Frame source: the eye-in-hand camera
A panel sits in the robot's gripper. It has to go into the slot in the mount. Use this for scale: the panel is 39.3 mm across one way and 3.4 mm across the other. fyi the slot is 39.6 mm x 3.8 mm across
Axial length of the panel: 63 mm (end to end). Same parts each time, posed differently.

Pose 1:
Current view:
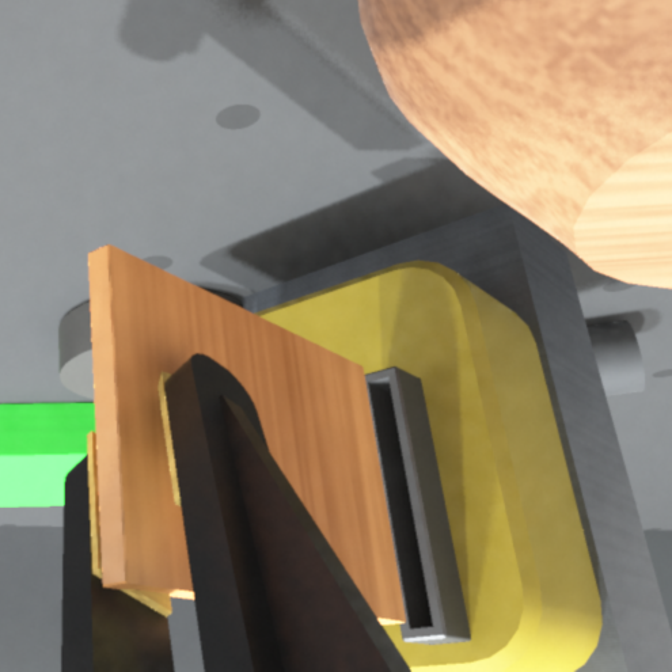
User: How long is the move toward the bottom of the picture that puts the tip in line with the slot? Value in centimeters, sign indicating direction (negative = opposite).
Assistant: 0.00

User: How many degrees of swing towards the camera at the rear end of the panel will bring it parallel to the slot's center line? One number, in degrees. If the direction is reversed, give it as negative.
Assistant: 0

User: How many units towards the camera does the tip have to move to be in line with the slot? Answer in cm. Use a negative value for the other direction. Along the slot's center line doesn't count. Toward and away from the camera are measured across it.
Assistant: 0.00

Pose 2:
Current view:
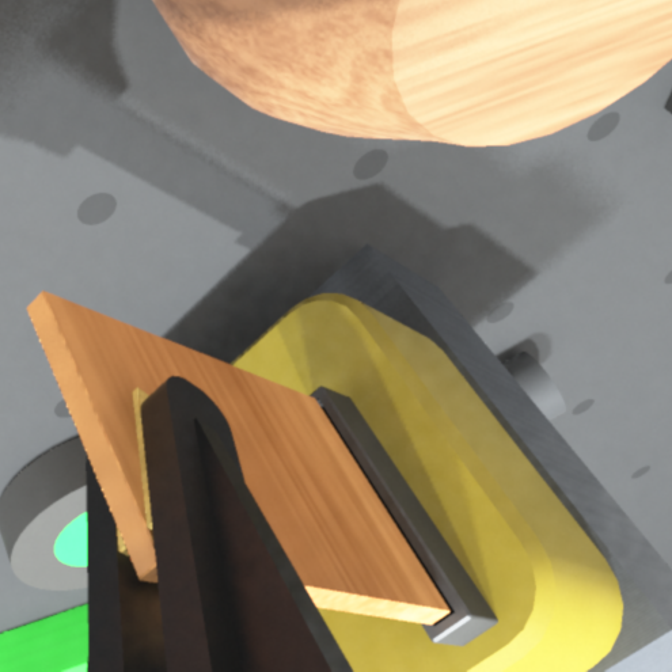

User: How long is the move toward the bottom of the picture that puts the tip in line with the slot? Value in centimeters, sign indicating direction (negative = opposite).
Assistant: 0.00

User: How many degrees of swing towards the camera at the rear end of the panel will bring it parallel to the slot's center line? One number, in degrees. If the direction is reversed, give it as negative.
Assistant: 0

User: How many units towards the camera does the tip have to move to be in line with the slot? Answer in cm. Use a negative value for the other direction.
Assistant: 0.00

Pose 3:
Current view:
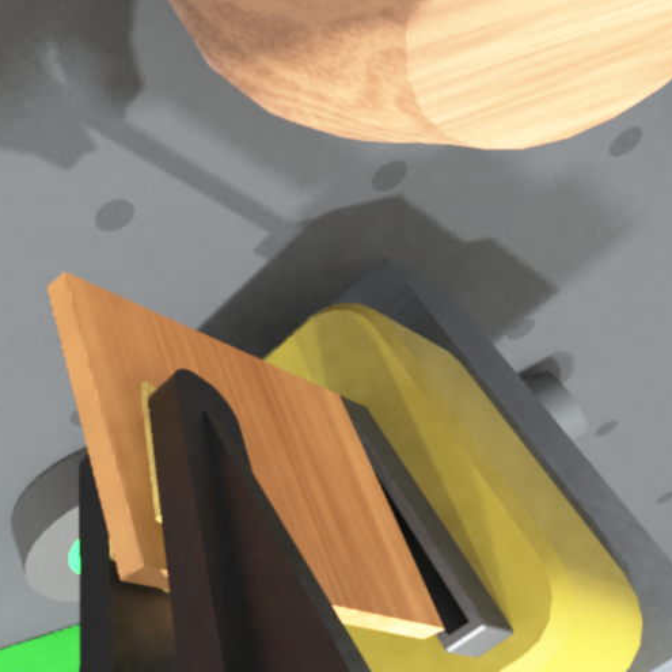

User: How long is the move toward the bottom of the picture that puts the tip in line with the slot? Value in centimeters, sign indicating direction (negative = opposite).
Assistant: +0.02

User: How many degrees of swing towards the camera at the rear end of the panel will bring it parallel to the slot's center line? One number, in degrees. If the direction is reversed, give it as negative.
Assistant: 0

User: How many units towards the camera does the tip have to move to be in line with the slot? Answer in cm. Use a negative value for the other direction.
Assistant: 0.00

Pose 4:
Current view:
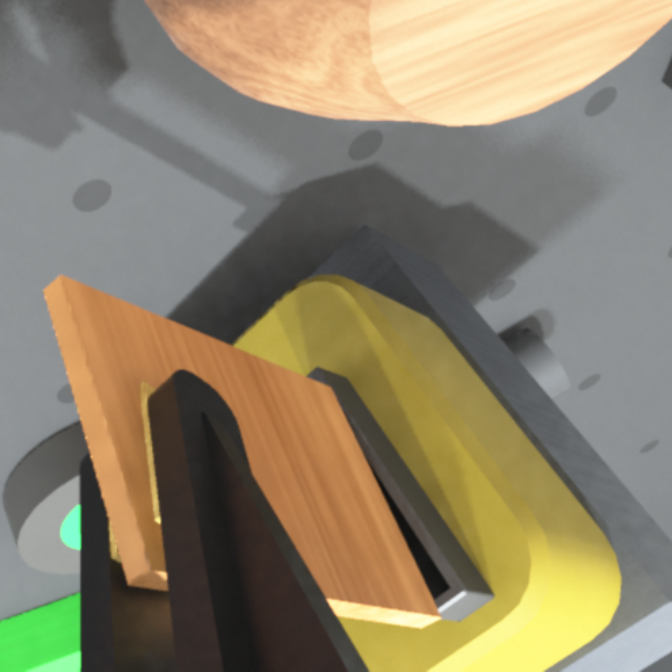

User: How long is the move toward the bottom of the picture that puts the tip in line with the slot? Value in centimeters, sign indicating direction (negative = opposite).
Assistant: -0.23

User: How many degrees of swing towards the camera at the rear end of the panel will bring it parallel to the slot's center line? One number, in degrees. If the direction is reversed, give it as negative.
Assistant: -1

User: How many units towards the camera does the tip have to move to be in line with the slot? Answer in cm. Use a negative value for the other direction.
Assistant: -0.19

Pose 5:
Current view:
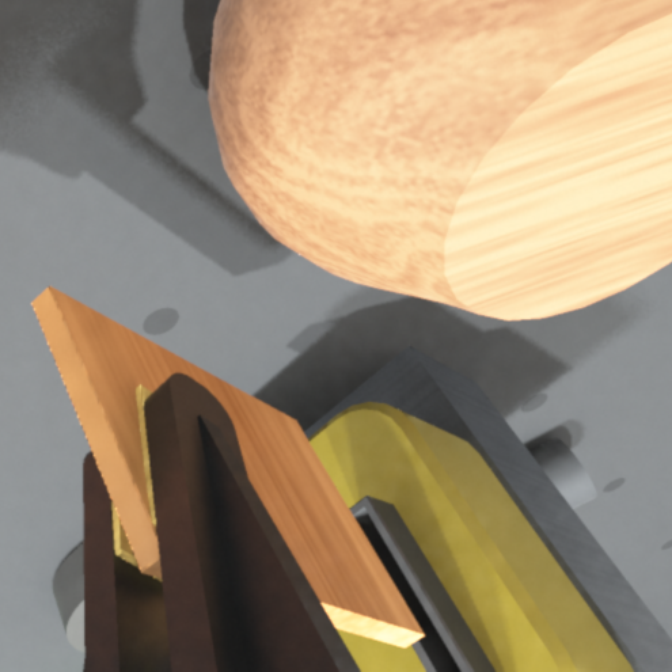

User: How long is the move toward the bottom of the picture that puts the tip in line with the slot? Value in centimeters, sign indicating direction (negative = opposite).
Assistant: +1.05

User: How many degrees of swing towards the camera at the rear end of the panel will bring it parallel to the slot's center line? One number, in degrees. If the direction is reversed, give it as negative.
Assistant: -5

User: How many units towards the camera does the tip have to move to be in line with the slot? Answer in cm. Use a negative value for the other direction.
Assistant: -0.04
